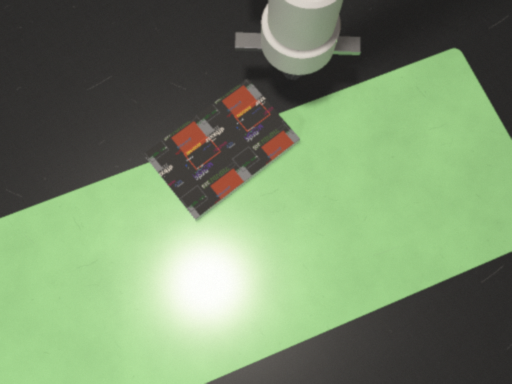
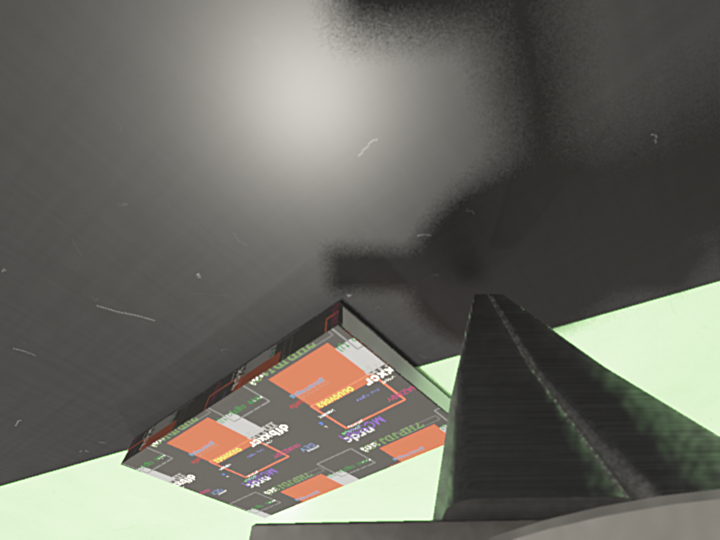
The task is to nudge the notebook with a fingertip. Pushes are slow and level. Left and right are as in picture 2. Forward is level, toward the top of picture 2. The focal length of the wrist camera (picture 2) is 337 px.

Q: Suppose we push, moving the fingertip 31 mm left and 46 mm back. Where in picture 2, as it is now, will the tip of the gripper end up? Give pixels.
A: (379, 393)

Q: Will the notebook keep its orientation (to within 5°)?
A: Yes
